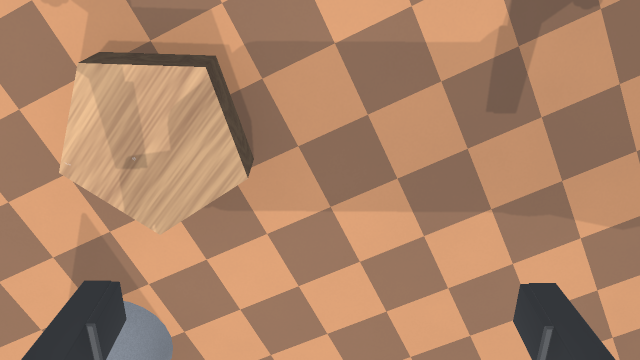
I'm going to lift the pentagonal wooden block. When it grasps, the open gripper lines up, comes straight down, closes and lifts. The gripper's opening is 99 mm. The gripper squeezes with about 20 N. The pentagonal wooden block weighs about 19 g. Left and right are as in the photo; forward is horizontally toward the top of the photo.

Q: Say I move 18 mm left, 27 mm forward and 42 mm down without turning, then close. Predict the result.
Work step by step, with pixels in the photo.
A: Open fingertips: (96, 142) and (423, 143)
Their height above the table: 7 mm
Way in: a finger hits the pentagonal wooden block at (87, 169).
Answer: A finger hits the pentagonal wooden block on the way in.

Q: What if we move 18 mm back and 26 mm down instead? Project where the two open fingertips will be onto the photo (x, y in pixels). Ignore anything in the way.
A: (161, 294) and (479, 296)

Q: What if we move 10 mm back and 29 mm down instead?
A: (160, 268) and (479, 270)

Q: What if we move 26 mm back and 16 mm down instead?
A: (155, 335) and (484, 337)
